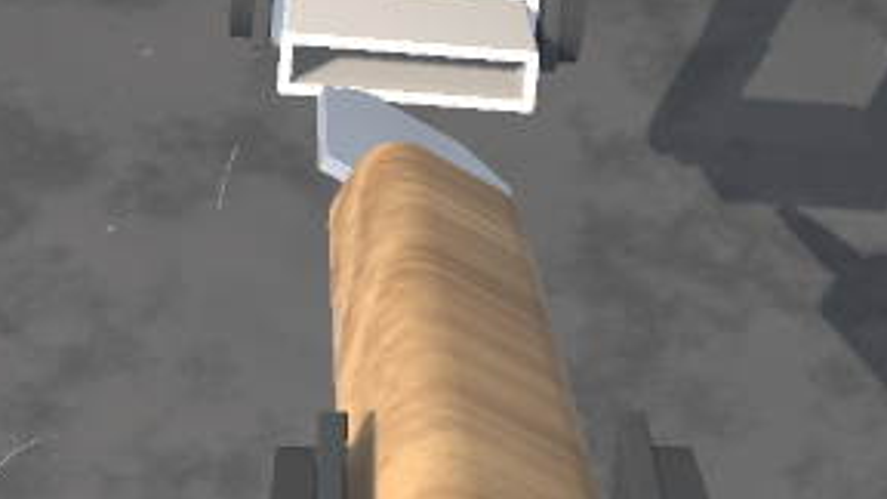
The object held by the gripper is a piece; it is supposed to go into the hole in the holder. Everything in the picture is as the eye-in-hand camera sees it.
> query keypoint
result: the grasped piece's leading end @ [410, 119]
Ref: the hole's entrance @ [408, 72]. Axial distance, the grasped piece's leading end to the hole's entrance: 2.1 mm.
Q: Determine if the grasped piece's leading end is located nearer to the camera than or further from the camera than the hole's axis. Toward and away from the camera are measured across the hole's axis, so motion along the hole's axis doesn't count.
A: Further
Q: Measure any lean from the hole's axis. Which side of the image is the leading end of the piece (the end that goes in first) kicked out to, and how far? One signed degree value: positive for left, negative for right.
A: 2°
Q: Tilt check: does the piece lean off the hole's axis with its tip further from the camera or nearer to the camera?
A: Further
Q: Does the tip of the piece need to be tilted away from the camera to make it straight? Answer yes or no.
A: no
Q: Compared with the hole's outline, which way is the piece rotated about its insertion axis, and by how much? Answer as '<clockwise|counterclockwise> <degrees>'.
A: clockwise 26
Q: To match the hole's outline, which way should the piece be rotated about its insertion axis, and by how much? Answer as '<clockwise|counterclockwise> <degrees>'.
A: counterclockwise 26
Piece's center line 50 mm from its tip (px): [438, 294]
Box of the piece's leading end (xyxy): [360, 90, 459, 148]
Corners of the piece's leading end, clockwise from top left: [364, 90], [459, 142], [455, 148], [360, 96]
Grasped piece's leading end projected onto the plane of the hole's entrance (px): [409, 113]
